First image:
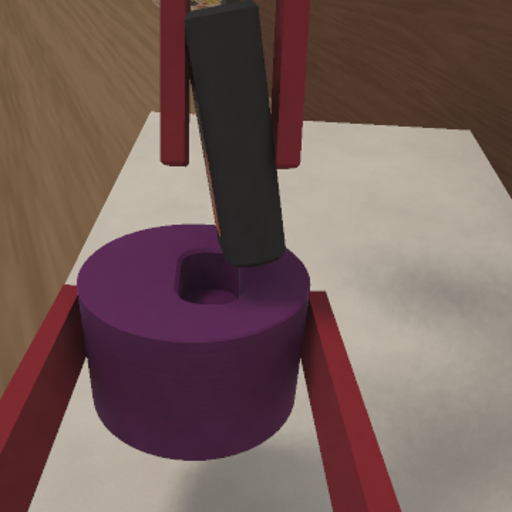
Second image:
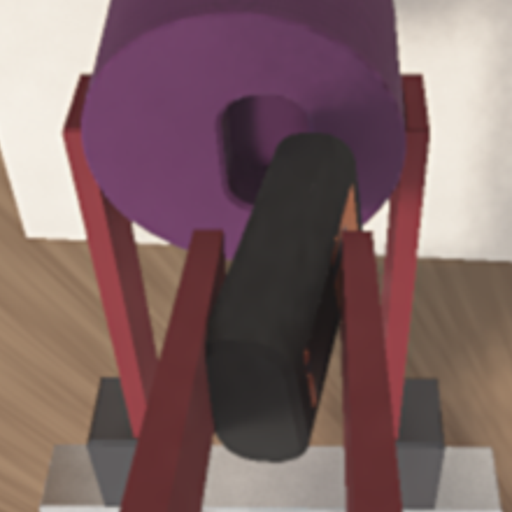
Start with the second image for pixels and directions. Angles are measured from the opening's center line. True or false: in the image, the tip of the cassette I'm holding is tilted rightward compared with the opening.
True

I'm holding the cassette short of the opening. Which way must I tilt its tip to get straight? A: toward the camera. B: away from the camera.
A

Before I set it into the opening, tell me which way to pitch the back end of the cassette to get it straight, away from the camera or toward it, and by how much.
Away from the camera by 7°

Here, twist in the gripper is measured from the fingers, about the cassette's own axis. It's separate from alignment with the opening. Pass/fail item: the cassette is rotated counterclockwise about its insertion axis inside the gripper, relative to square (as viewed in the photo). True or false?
True

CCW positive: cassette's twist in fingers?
+7°

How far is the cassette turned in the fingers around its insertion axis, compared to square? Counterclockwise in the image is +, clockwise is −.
7°

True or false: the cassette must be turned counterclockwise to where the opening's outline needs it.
False

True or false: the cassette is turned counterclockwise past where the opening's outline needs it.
True

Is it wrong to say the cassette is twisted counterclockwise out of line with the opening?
No

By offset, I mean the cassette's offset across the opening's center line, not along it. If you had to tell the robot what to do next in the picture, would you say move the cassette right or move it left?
I'd say move it left.

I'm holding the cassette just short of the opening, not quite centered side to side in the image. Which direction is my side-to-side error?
Rightward.

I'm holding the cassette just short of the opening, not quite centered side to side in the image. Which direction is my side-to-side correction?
Leftward.
